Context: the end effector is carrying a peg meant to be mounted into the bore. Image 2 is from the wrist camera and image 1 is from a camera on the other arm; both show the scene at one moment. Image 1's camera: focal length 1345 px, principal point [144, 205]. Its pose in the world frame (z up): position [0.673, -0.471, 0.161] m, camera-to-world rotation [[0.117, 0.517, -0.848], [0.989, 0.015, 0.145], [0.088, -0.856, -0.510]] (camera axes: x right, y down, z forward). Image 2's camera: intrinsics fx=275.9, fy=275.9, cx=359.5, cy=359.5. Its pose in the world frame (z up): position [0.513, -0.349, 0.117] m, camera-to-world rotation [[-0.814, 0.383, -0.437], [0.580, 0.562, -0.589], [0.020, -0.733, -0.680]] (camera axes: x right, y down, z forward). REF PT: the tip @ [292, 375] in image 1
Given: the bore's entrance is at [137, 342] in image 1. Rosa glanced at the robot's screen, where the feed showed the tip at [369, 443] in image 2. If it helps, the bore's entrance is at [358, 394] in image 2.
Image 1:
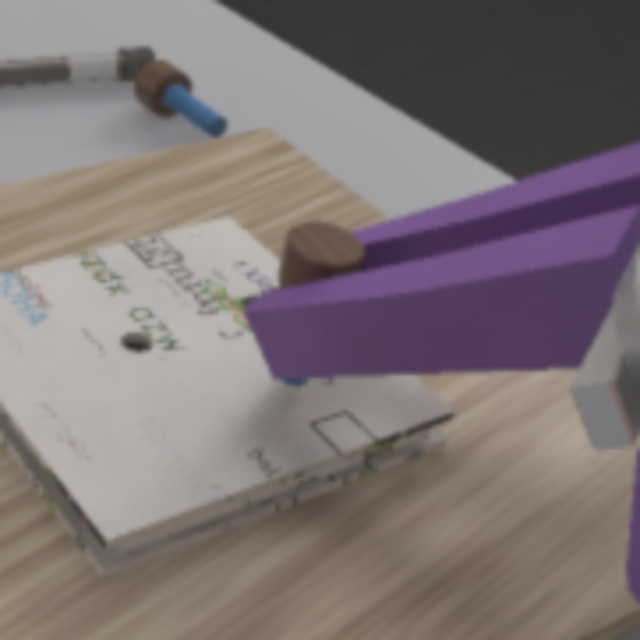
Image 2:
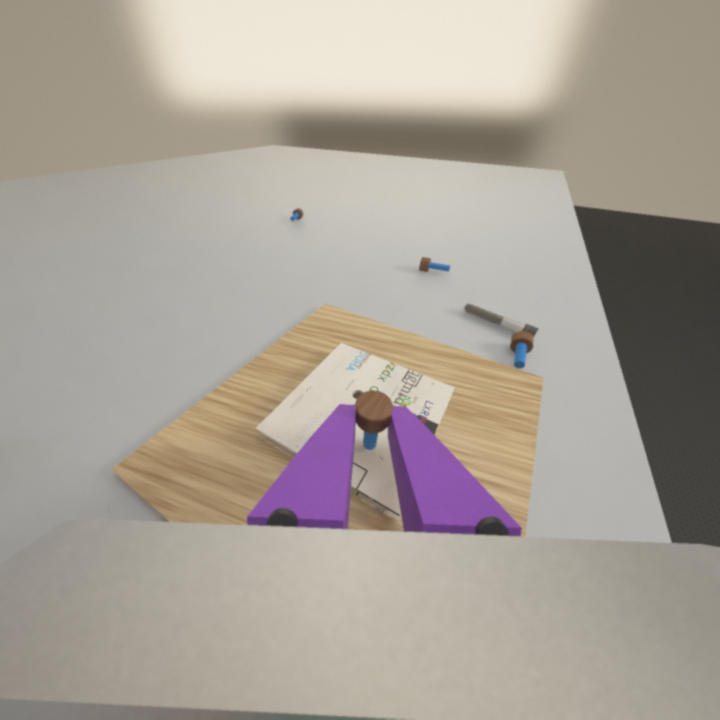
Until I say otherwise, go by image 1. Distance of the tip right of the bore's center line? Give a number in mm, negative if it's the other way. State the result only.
+32
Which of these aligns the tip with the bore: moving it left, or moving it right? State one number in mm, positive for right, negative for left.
-32
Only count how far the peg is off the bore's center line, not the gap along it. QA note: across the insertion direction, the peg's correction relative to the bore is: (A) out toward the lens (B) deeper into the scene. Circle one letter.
B
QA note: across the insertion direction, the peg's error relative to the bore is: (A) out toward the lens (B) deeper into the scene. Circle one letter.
A
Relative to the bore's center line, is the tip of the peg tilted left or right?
Left
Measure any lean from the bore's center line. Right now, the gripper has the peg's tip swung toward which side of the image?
Left
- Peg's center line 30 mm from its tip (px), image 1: [323, 251]
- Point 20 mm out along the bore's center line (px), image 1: [145, 261]
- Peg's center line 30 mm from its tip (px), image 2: [373, 407]
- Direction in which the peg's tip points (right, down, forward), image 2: [-0.03, 0.70, 0.72]
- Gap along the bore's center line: 2 mm
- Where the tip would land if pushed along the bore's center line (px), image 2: [369, 445]
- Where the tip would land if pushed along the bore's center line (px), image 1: [290, 385]
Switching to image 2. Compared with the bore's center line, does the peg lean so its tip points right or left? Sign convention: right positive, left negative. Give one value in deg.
-1
